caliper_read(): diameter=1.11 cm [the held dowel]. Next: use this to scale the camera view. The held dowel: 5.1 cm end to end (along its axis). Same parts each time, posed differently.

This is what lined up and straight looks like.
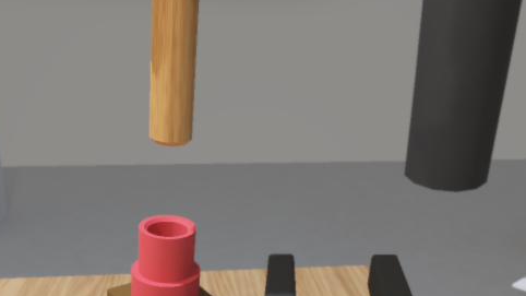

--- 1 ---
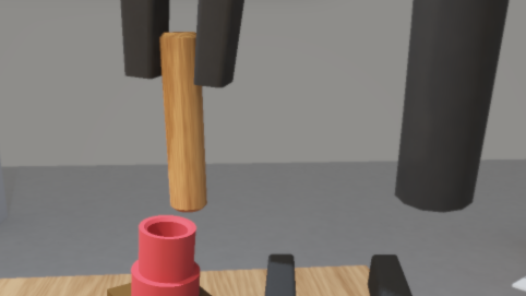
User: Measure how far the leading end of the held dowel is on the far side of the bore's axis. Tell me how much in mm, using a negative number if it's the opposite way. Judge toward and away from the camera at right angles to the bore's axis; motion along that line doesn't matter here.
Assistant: 13

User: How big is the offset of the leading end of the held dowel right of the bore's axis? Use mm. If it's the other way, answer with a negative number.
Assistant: 6

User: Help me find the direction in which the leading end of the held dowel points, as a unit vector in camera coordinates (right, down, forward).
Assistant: [0.01, 0.93, 0.36]

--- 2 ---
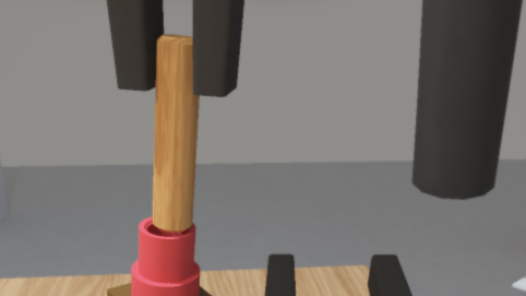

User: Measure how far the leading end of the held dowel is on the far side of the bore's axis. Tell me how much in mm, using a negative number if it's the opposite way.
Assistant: -1

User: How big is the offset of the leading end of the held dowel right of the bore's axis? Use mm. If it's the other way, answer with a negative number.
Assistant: 1

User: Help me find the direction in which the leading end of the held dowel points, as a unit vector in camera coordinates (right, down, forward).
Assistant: [-0.09, 0.92, 0.39]

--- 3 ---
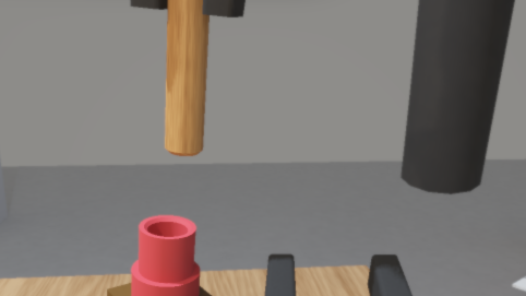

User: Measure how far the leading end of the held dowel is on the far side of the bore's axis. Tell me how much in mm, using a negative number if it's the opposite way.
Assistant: 13

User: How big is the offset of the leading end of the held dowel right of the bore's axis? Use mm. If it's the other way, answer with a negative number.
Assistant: 4

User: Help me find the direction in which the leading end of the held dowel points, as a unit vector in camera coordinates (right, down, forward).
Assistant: [-0.08, 0.92, 0.39]

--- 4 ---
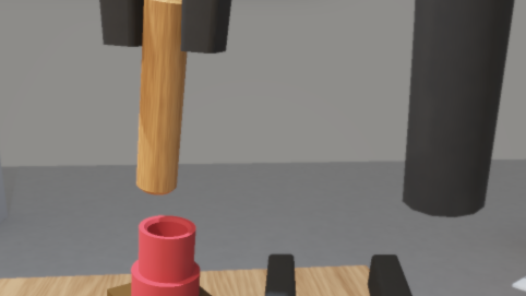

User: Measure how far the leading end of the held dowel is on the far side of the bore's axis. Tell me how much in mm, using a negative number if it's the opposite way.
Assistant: 4

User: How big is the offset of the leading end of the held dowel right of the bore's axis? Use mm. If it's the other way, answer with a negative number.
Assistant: -3

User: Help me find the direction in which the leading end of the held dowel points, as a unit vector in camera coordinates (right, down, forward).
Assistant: [-0.14, 0.88, 0.45]

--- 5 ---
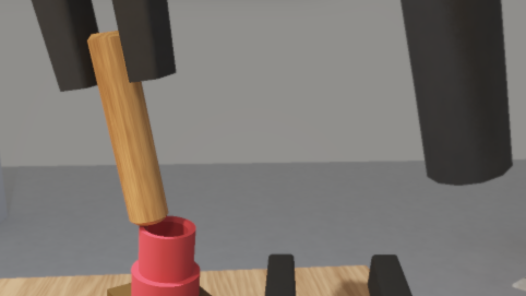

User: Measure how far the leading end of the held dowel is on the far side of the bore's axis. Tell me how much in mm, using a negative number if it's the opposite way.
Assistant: 2

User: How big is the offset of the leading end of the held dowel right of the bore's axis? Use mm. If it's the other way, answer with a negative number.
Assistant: -5

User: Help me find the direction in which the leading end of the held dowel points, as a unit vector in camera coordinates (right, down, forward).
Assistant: [0.14, 0.93, 0.34]

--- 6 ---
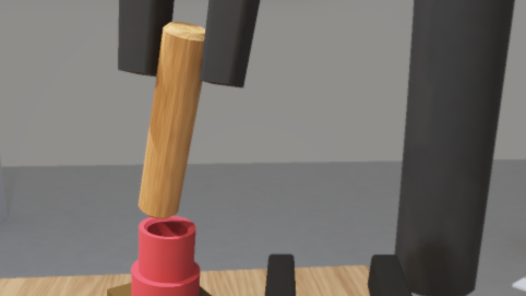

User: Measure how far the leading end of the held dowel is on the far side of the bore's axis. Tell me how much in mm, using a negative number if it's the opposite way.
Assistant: 1

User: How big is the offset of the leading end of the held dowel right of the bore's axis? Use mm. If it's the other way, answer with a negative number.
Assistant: -3

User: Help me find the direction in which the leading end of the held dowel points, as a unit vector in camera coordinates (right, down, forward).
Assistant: [-0.23, 0.83, 0.51]
